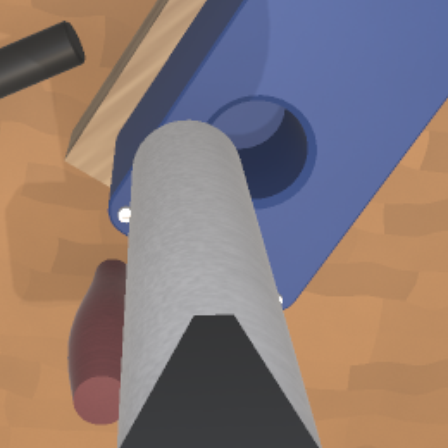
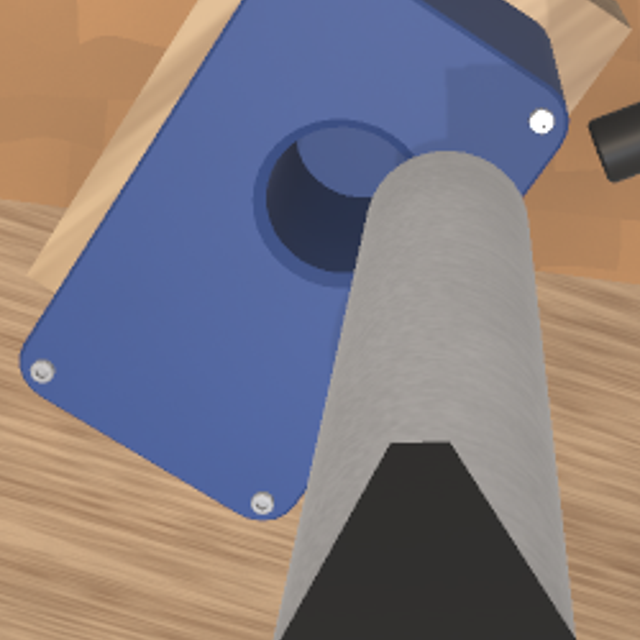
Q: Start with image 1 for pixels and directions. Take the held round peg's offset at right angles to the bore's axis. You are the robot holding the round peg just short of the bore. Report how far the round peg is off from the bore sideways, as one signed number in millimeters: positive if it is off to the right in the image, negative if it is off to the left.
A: -17.8 mm
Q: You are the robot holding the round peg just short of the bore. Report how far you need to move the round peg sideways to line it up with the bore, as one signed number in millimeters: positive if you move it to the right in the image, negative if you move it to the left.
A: +17.8 mm
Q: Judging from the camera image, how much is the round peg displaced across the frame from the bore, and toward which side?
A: 17.8 mm toward the left
